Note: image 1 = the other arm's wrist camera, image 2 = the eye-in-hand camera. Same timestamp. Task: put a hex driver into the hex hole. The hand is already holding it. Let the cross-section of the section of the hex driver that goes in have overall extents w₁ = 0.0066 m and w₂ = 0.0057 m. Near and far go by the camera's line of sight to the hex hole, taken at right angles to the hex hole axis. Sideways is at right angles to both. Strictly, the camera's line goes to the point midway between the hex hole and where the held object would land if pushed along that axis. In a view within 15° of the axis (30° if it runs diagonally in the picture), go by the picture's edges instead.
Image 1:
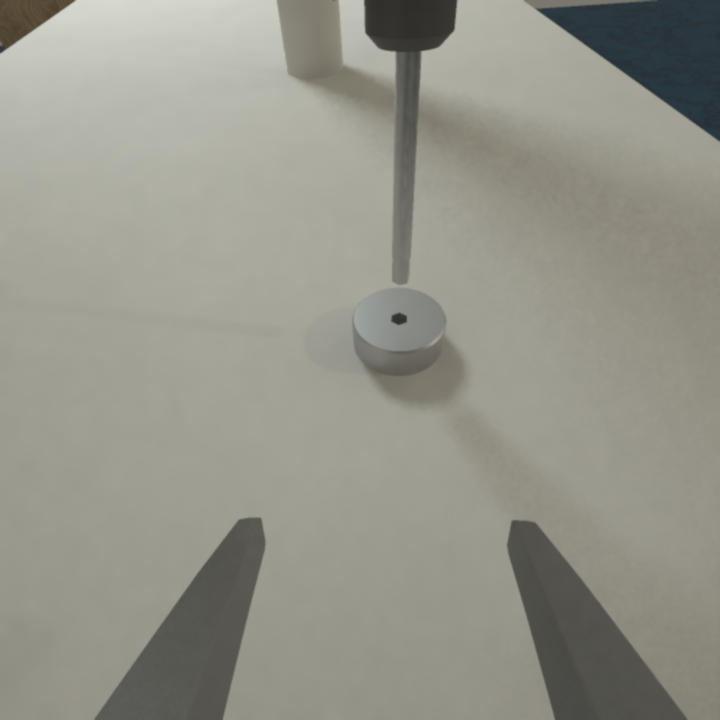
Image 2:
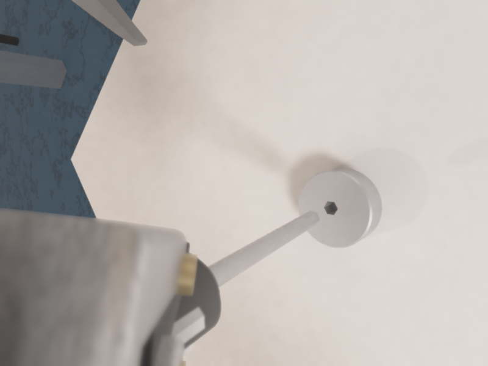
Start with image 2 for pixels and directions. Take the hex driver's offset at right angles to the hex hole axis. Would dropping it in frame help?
No
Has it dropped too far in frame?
Yes
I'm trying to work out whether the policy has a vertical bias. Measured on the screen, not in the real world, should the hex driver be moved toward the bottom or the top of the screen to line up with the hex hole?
Top
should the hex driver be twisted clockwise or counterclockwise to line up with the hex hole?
counterclockwise
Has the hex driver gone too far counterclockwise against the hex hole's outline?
No
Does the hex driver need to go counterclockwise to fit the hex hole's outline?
Yes
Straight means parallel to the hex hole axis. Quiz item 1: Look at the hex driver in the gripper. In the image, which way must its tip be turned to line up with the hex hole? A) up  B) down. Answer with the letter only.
B
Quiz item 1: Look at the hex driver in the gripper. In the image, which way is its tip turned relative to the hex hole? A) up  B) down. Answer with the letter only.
A
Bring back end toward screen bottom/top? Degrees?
Toward screen top, 5°
